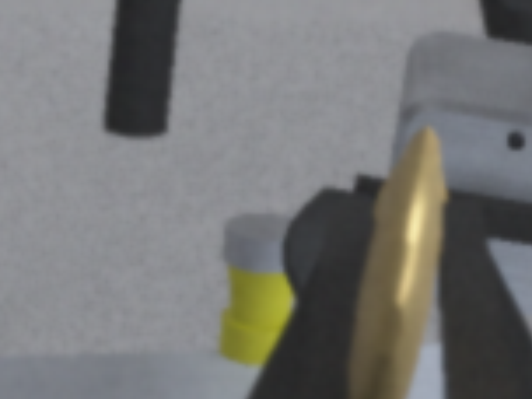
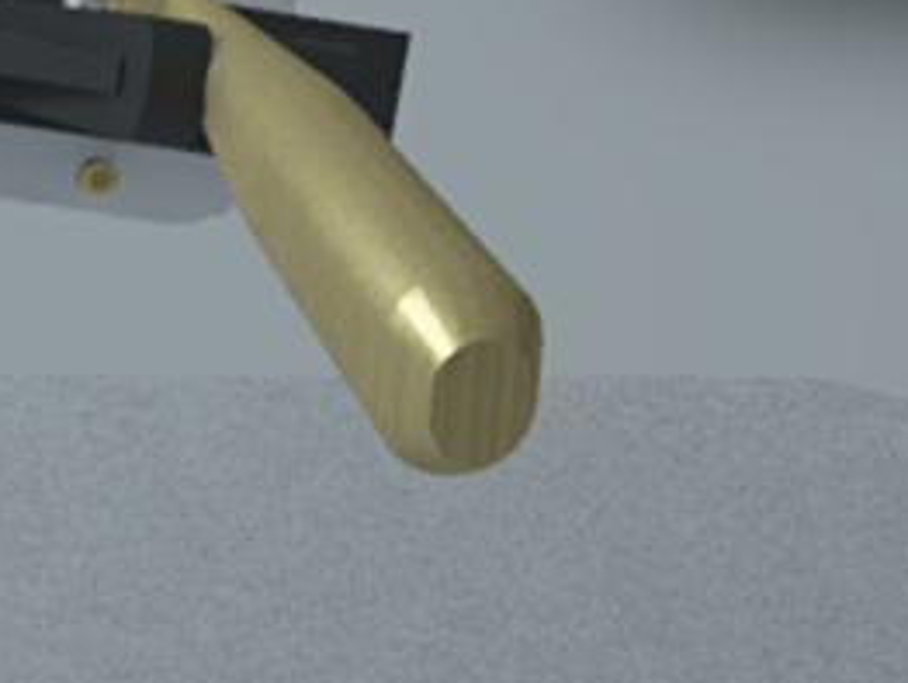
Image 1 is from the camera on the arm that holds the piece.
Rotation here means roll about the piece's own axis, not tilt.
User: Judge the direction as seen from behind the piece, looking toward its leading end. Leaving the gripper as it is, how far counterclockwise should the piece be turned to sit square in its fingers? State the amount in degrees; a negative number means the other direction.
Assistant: 11

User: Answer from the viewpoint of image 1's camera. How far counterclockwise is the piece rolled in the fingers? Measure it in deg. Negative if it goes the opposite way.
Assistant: -11

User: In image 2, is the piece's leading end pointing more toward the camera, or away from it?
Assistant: toward

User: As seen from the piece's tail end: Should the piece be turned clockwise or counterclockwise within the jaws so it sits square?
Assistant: counterclockwise
